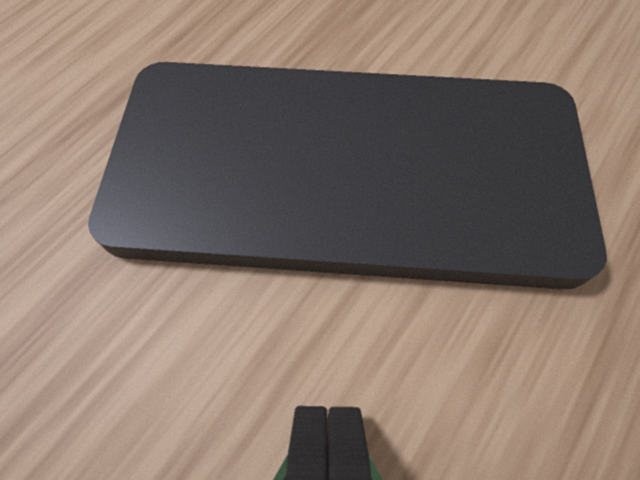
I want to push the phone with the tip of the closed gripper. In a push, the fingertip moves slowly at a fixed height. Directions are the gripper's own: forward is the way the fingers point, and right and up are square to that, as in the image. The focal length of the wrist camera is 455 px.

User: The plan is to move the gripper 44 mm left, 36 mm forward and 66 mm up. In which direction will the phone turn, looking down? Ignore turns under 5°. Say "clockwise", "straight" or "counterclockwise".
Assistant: clockwise

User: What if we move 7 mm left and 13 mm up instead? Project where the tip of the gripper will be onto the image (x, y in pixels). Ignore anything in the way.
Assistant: (300, 368)

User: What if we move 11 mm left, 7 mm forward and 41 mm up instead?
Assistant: (285, 246)

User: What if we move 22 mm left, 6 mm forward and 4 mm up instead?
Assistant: (238, 396)
